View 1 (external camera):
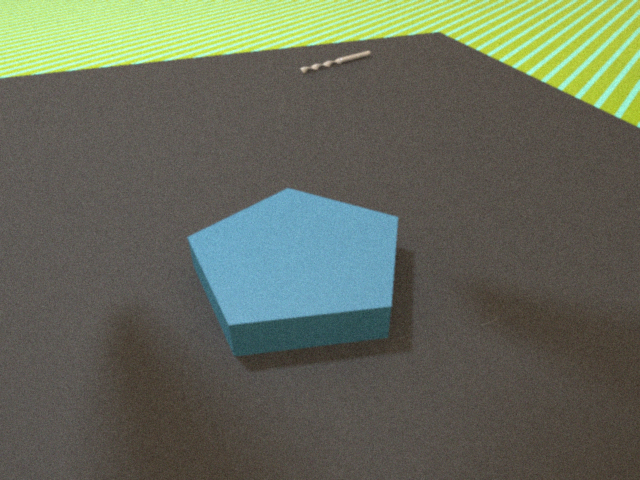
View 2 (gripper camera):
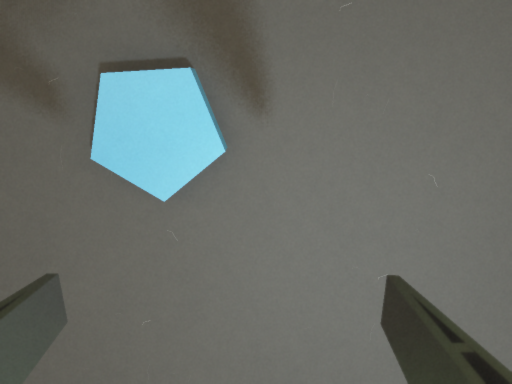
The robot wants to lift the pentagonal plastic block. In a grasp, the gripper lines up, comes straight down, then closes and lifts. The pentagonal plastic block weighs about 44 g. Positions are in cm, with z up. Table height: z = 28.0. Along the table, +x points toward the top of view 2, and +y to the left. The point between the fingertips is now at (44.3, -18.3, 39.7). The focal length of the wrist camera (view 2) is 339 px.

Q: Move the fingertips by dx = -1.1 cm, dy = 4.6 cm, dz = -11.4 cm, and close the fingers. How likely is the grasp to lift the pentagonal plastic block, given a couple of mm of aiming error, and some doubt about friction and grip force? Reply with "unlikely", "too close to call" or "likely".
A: unlikely

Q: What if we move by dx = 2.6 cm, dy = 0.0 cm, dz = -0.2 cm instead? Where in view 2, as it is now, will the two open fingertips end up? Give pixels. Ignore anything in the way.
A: (50, 210) and (392, 211)

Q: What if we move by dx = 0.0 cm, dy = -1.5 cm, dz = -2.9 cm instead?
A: (150, 250) and (398, 251)

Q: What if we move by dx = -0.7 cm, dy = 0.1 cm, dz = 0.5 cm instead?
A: (55, 331) and (383, 333)
